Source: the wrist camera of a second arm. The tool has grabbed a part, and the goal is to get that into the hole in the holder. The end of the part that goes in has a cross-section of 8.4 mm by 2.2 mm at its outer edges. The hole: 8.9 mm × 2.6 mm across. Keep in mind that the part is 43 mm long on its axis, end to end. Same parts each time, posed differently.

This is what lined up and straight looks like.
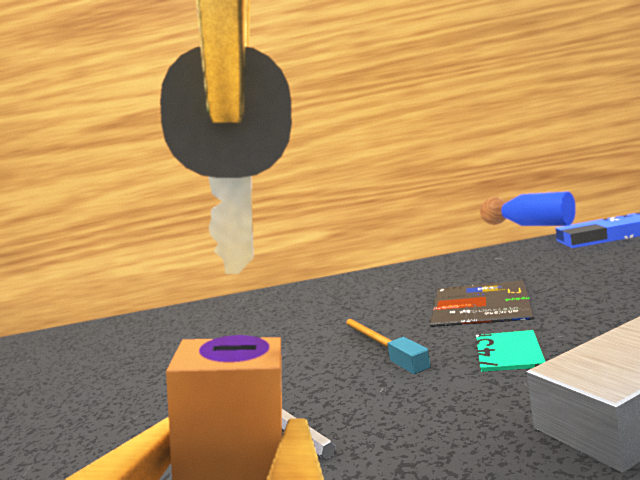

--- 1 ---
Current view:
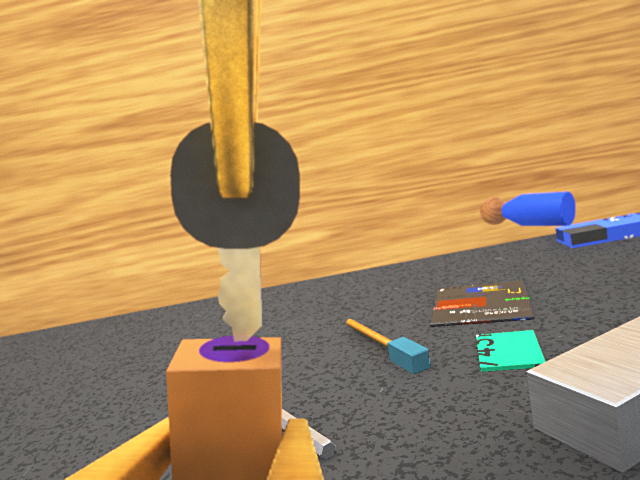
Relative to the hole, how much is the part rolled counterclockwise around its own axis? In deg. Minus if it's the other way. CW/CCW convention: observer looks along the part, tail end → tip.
0

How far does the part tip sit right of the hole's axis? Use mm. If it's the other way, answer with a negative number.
1.3

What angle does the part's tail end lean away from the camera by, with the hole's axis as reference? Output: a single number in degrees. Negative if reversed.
0

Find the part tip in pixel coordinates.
[240, 339]

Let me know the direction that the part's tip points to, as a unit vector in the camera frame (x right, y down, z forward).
[0.00, 0.98, 0.18]

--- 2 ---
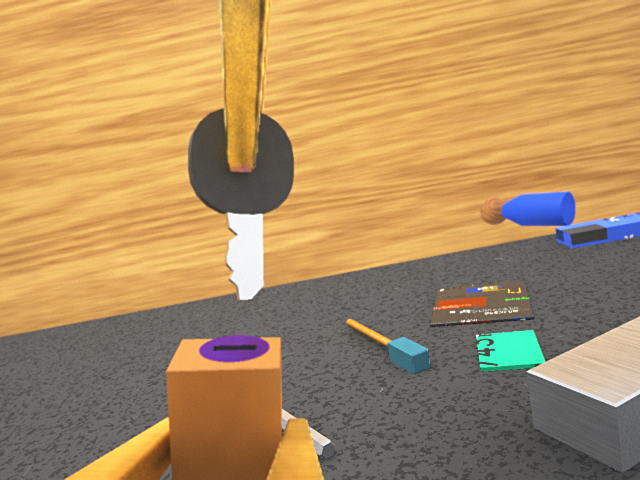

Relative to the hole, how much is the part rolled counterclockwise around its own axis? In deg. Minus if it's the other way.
22

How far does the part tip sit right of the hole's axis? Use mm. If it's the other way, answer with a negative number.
2.3

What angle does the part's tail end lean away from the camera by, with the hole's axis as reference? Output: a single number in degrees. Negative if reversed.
16

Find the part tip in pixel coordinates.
[244, 299]

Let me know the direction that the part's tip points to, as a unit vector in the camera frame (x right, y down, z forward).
[0.02, 1.00, -0.09]

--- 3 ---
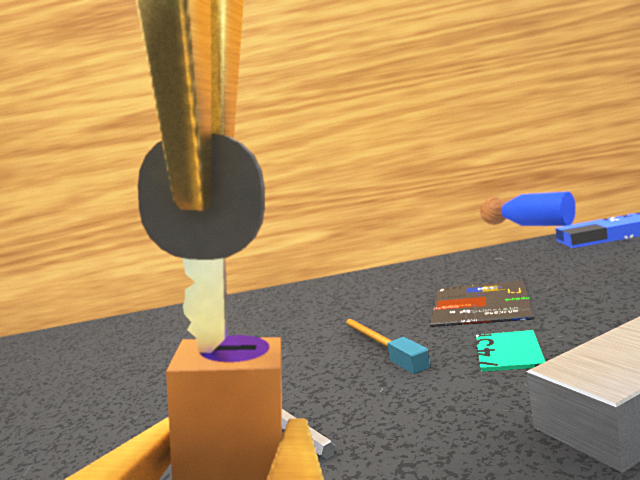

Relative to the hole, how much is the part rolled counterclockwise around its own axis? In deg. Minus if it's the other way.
-10

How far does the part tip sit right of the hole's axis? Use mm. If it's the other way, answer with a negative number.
-5.7

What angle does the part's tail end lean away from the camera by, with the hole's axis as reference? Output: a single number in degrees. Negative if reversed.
2

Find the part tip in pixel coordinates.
[206, 350]

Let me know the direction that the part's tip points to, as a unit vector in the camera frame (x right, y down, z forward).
[0.00, 0.99, 0.15]

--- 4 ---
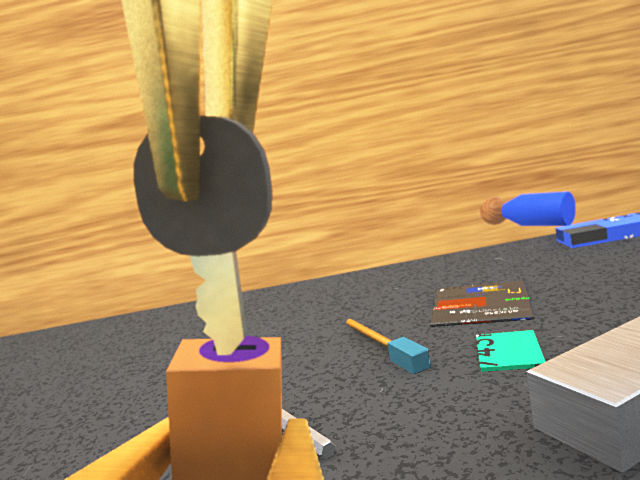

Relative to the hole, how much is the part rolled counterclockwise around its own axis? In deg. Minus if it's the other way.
-14

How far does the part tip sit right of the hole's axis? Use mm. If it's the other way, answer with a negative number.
-1.7

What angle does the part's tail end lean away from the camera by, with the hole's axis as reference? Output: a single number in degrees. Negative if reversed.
1

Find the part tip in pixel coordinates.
[226, 352]

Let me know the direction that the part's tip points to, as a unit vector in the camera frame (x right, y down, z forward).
[0.10, 0.98, 0.18]
